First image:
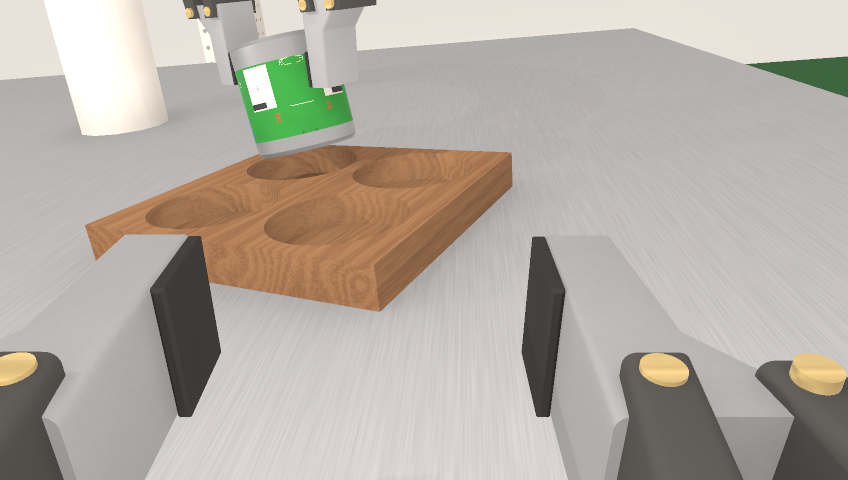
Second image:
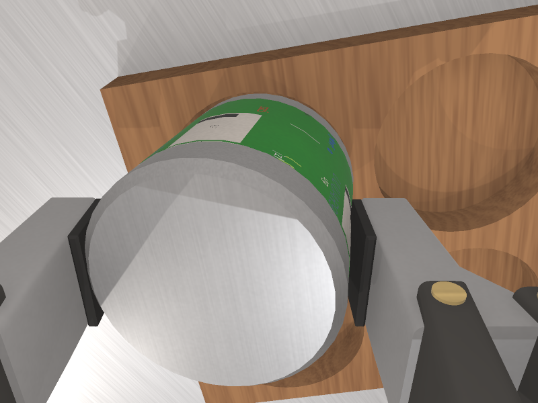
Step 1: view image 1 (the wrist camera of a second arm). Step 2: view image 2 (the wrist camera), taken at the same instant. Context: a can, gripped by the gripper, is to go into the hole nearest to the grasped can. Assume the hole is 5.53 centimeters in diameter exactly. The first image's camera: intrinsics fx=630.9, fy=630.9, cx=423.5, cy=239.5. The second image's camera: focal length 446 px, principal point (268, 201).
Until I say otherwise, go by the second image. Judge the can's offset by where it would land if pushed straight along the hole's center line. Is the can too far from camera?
No
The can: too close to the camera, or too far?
Too close
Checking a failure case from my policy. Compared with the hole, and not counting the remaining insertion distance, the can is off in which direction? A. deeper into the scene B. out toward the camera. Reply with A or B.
B
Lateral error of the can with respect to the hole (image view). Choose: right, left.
Right
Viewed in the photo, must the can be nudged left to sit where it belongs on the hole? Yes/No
Yes
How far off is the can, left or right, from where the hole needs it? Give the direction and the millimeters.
2 mm right
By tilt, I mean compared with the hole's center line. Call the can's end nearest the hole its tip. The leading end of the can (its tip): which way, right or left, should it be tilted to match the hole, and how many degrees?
Left, 11°
